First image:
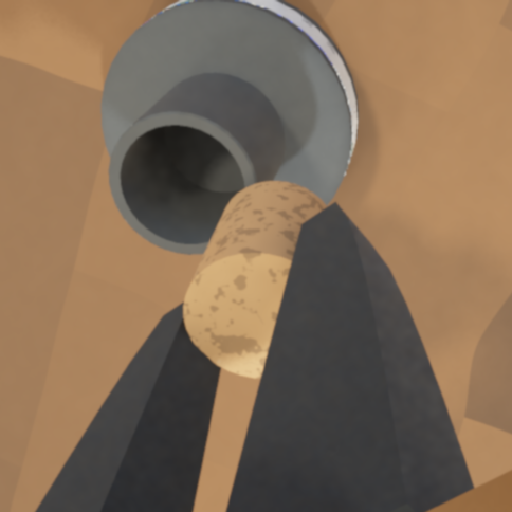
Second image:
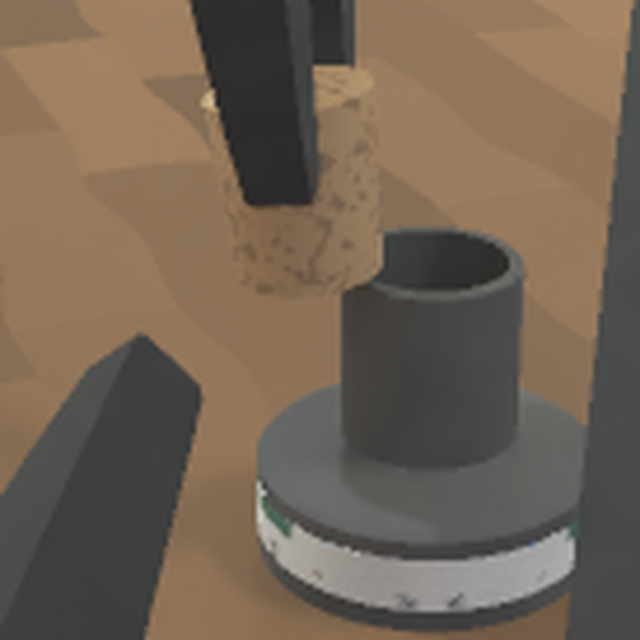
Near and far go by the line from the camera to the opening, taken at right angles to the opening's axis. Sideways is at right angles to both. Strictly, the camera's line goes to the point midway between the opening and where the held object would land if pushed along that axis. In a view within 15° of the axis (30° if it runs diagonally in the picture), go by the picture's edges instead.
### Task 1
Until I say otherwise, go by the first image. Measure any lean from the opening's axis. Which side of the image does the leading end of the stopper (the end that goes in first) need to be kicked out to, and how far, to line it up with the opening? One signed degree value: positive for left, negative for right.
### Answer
-6.6°
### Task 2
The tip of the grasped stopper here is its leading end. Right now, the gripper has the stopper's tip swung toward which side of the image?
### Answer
Left
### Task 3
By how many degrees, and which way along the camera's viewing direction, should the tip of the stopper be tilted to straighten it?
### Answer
3.1° away from the camera
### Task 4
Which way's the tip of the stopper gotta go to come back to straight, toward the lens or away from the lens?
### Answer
Away
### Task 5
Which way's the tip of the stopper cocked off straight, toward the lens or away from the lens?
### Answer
Toward
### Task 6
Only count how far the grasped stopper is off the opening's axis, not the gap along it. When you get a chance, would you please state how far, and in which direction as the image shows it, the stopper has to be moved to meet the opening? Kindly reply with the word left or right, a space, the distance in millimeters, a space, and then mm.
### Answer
left 19.7 mm
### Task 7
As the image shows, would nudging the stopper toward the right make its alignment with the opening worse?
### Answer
Yes
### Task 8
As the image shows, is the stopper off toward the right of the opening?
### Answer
Yes
